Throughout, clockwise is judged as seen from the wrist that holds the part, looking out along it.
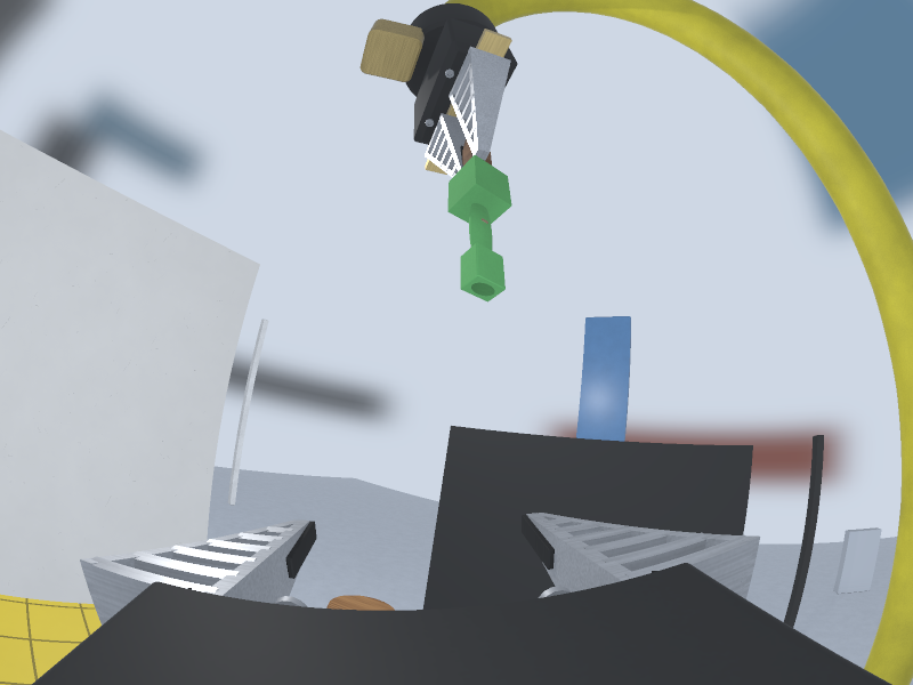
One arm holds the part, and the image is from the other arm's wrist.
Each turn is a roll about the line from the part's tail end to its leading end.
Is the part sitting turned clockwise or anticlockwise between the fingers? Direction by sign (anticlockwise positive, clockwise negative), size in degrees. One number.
16
